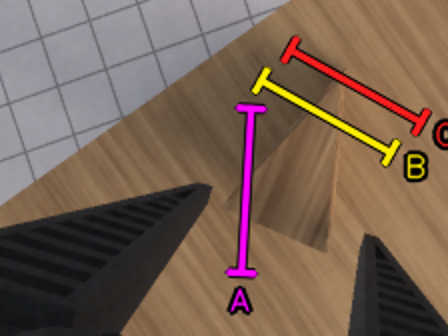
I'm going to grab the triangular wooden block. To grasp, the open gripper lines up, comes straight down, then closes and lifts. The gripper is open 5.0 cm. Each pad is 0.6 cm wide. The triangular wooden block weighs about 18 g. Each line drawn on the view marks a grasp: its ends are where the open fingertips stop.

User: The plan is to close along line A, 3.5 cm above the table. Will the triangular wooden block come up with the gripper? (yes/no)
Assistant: no
